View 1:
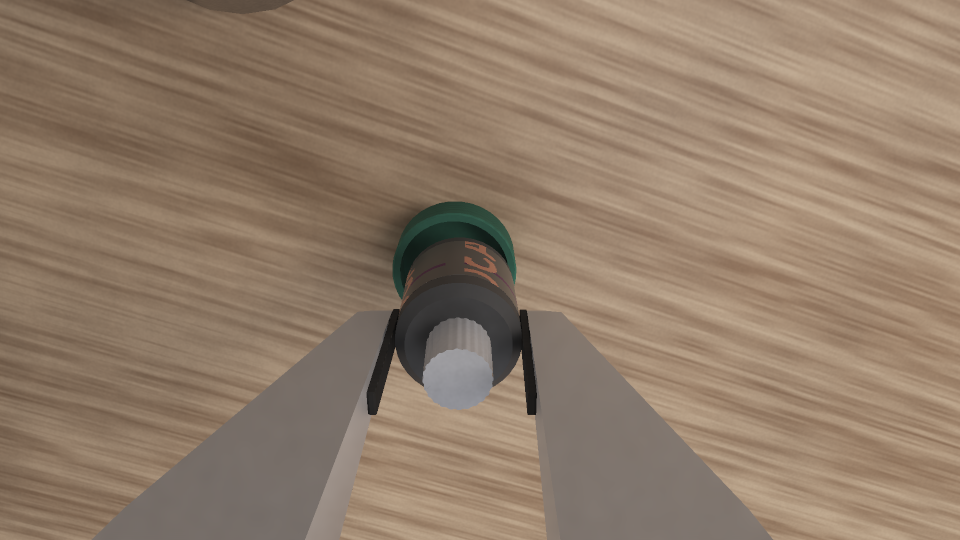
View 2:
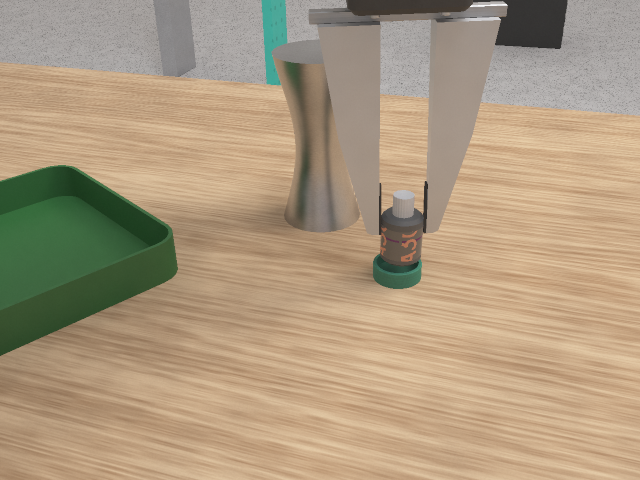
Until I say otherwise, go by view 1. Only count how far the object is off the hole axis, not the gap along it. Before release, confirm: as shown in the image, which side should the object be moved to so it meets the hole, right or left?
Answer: Left
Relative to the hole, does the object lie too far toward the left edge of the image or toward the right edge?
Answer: It lies too far toward the right edge.
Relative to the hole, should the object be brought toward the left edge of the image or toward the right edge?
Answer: It should be brought toward the left edge.
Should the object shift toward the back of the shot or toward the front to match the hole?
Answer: Toward the front
